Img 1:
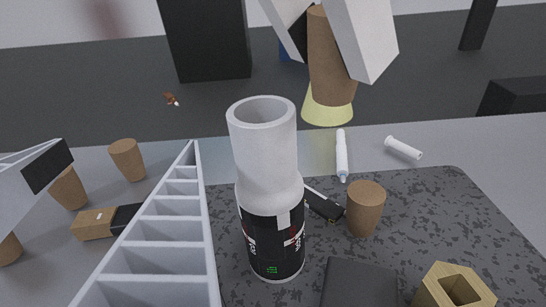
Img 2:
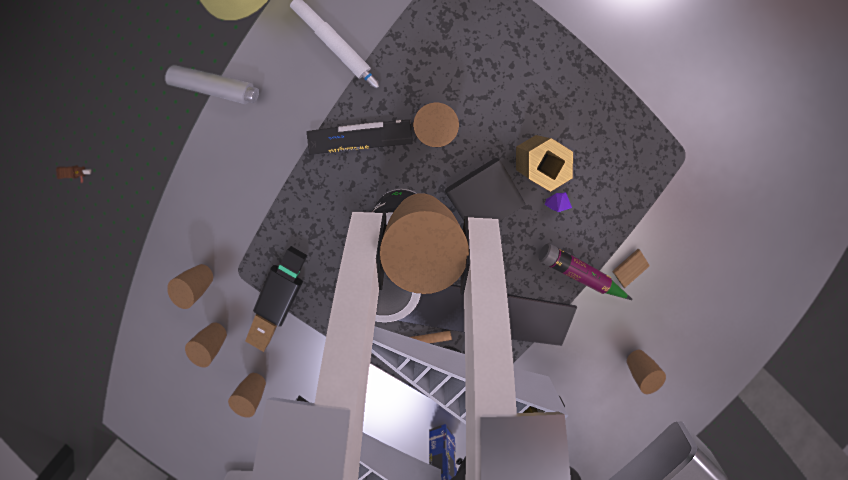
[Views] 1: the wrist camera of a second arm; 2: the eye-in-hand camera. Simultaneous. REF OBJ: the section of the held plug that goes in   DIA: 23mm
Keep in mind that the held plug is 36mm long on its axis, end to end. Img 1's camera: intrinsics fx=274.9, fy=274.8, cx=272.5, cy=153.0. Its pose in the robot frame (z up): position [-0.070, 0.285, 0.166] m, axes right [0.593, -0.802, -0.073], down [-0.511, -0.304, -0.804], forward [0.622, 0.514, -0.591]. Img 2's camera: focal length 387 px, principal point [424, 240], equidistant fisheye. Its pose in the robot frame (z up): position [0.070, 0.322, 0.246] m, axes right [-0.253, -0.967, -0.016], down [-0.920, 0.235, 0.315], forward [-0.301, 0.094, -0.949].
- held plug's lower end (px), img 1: [332, 96]
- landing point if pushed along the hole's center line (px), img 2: [421, 217]
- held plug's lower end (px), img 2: [420, 217]
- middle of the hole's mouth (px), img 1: [260, 109]
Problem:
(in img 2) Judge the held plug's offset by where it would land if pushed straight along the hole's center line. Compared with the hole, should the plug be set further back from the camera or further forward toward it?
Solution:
Further back
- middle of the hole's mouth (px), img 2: [381, 289]
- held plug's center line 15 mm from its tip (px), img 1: [335, 63]
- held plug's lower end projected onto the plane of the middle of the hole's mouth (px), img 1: [332, 98]
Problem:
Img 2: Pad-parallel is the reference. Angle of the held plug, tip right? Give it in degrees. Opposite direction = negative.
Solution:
-3
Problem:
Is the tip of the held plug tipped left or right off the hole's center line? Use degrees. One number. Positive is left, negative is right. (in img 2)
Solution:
+3
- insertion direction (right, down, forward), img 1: [0.07, 0.80, 0.59]
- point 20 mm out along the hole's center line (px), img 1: [255, 64]
